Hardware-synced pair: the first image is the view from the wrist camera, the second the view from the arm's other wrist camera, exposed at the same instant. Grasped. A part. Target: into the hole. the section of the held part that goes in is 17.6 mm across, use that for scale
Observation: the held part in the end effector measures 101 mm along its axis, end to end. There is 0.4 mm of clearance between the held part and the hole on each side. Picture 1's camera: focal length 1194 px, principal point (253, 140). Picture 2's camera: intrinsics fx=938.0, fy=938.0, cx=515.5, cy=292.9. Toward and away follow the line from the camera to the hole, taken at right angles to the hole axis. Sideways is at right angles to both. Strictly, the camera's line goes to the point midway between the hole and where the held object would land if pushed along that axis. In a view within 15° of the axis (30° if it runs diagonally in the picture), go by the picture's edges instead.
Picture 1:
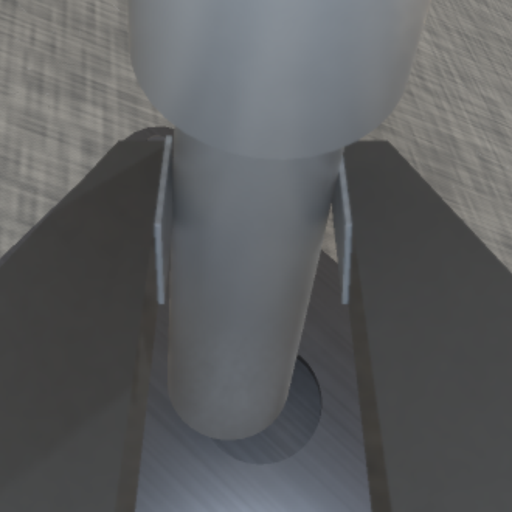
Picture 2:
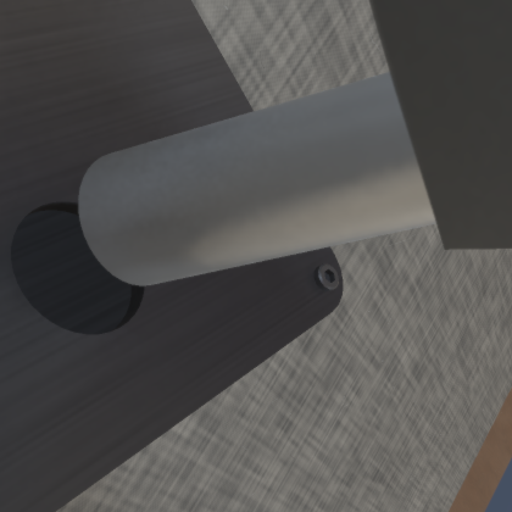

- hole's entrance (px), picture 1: (260, 401)
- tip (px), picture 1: (228, 381)
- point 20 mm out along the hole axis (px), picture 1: (261, 373)
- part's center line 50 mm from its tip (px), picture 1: (252, 192)
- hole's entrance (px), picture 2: (81, 267)
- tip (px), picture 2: (134, 219)
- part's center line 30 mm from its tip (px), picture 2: (325, 170)
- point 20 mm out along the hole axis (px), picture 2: (174, 213)
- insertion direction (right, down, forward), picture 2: [-0.80, 0.31, 0.52]
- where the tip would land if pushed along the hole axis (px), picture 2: (98, 240)
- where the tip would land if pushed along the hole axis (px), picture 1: (229, 393)

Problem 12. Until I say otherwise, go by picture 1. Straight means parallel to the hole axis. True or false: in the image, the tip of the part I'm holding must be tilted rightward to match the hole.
True

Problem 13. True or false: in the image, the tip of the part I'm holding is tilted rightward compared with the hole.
False

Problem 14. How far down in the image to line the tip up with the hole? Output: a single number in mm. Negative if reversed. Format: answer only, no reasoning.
1

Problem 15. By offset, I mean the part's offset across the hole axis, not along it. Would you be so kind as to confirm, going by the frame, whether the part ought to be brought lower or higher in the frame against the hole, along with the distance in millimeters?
Lower, 1 mm

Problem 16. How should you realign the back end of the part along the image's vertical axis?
Tilt it down

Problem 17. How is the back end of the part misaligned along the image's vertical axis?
Tilted up

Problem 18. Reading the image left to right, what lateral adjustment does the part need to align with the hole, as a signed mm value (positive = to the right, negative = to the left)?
+5 mm

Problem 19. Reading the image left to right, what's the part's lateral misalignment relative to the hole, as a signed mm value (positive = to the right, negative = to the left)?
-5 mm
